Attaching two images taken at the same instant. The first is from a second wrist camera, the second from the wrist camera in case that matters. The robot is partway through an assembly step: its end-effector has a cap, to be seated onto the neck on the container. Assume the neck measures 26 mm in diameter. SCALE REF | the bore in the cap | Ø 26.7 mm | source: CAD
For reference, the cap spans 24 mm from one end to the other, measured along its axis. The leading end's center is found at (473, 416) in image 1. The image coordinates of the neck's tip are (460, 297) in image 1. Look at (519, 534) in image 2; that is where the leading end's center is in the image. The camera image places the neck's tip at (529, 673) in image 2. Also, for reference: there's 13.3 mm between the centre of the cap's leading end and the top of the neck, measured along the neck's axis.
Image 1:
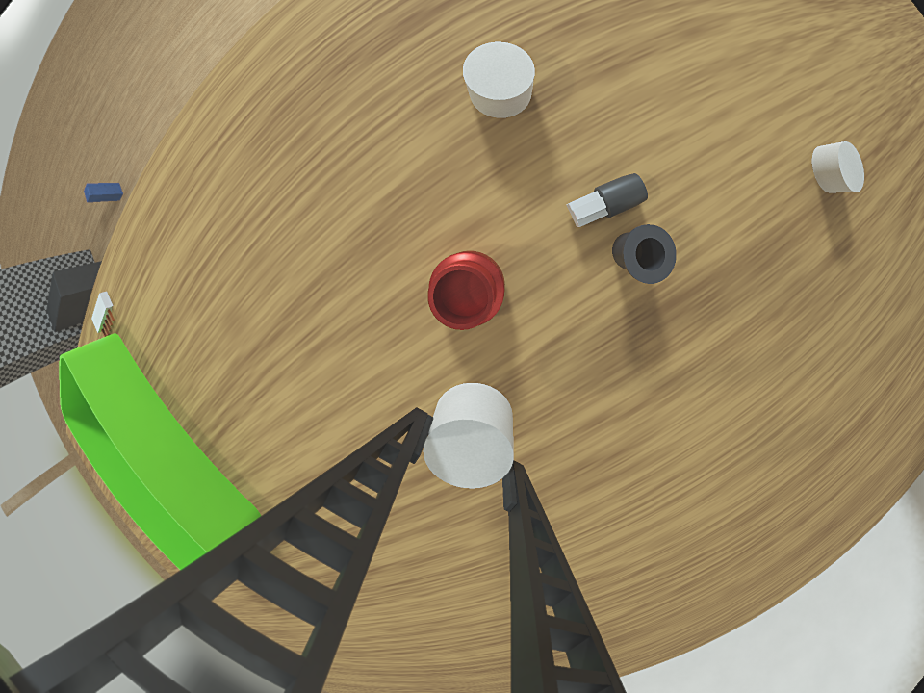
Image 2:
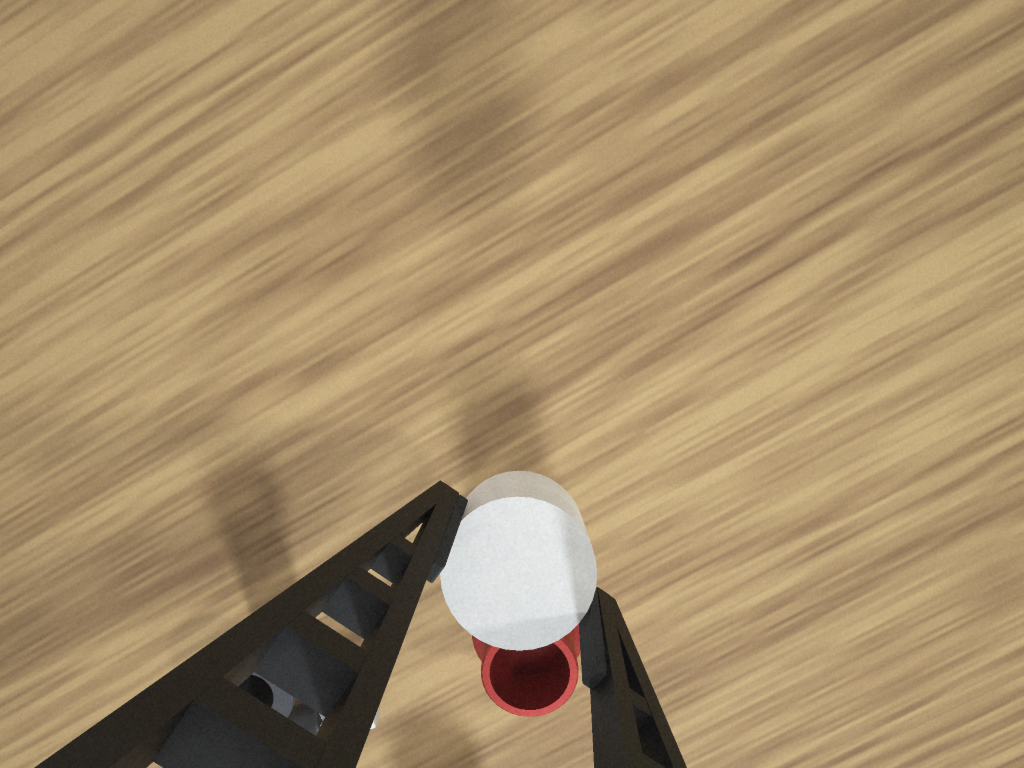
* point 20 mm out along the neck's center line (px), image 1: (452, 307)
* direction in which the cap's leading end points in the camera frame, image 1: [0.11, -0.38, 0.92]
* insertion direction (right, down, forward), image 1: [0.13, -0.30, 0.95]
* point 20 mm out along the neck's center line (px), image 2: (531, 727)
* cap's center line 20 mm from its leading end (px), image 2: (518, 566)
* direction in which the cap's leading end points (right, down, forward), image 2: [0.02, -0.06, 1.00]
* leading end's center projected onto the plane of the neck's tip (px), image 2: (519, 513)
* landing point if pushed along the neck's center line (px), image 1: (476, 401)
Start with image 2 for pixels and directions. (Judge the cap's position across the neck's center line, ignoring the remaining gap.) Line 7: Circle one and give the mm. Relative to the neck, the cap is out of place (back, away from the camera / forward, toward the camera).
Forward, toward the camera, 44.0 mm
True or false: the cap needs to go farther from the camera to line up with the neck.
True
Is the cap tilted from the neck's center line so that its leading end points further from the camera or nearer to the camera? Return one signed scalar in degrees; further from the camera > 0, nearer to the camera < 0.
+5
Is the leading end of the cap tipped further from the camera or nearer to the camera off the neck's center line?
further
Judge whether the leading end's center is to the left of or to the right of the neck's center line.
left
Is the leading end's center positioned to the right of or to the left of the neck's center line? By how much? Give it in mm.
left, 1.6 mm
